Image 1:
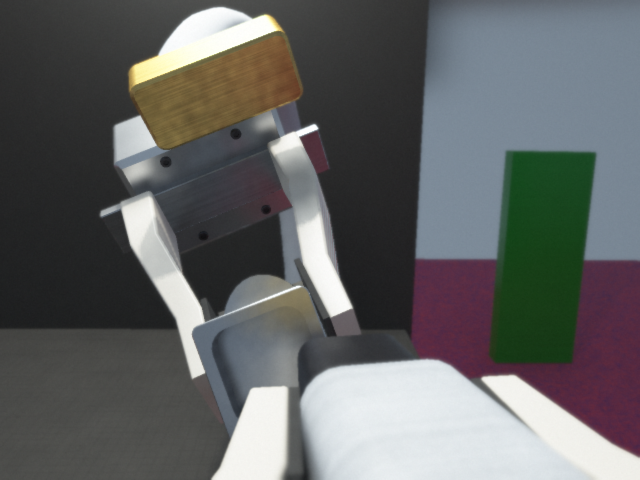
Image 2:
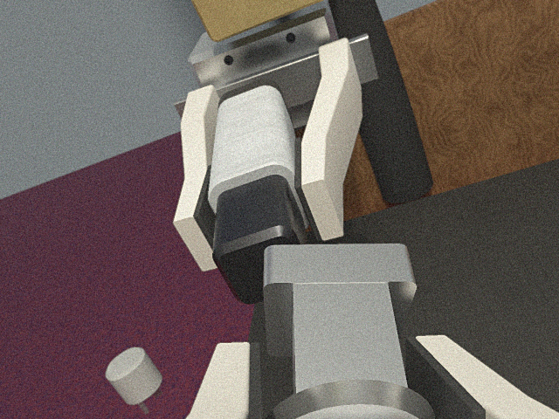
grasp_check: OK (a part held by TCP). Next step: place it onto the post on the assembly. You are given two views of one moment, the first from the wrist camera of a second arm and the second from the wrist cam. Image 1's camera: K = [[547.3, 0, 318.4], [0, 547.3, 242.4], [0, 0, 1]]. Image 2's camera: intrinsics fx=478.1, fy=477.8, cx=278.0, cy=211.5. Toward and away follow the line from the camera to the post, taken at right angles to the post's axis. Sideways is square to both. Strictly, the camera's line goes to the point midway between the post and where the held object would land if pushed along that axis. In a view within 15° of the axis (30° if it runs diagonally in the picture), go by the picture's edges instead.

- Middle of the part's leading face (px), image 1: [269, 364]
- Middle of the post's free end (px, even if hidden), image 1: [349, 383]
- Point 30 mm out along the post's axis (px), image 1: [327, 348]
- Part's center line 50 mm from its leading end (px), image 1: [280, 345]
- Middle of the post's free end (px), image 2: [264, 271]
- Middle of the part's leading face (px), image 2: [331, 285]
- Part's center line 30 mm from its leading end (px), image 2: [343, 407]
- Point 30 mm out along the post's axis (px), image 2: [269, 358]
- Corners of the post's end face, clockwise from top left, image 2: [215, 256], [286, 233], [310, 286], [244, 306]
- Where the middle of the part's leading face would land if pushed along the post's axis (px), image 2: [323, 248]
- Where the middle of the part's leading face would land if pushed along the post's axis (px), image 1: [273, 384]

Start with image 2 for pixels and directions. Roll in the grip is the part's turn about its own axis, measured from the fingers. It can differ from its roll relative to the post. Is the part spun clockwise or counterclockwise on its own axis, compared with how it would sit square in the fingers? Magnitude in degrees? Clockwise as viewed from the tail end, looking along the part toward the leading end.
Counterclockwise, 2°

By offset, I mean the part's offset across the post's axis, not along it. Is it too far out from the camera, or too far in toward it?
Too far in toward the camera, 5 mm.

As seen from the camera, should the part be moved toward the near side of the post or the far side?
far

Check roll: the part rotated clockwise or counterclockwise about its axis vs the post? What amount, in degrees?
Clockwise, 19°

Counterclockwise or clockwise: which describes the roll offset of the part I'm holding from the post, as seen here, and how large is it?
Clockwise, 19°.

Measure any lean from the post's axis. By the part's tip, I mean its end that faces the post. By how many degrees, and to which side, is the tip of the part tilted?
5° to the right

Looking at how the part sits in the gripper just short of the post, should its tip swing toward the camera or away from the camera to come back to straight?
Its tip should swing 12° away from the camera.

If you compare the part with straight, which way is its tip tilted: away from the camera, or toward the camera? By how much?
Toward the camera, 12 degrees

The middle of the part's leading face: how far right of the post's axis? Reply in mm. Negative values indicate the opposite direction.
17

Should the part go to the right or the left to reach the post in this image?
The left

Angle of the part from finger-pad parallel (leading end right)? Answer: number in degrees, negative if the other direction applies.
3

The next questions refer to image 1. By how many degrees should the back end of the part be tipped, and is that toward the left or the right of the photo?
4°, toward the left.

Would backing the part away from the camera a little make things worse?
No

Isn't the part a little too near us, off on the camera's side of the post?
Yes
